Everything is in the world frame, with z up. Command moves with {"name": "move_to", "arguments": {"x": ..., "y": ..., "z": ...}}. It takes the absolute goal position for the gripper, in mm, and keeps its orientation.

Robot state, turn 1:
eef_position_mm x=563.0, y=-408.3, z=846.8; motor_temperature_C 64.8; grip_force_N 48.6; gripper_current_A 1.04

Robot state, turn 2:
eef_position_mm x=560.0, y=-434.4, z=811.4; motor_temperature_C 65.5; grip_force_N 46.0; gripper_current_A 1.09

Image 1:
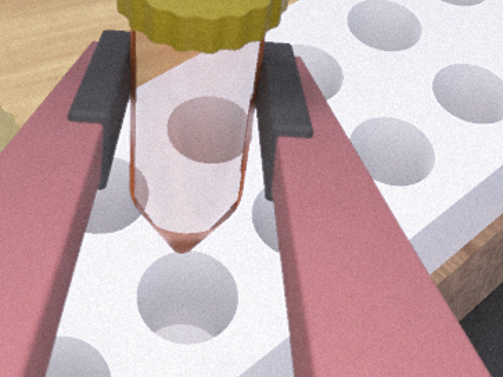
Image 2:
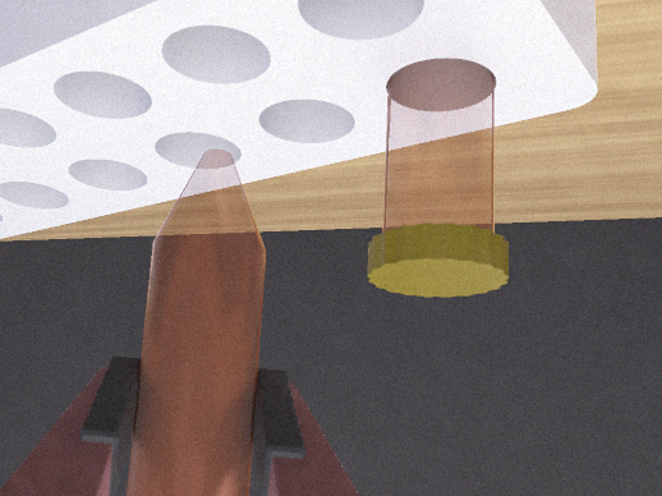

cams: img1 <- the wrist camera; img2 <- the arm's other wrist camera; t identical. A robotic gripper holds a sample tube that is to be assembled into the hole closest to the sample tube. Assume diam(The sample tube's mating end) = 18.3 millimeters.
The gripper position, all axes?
x=560.0, y=-434.4, z=811.4
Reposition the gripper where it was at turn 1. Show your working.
Now at x=560.0, y=-434.4, z=811.4
Move by x=3.0, y=26.1, z=35.4
x: 560.0 + 3.0 = 563.0
y: -434.4 + 26.1 = -408.3
z: 811.4 + 35.4 = 846.8
=> {"name": "move_to", "arguments": {"x": 563.0, "y": -408.3, "z": 846.8}}
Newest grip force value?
46.0 N
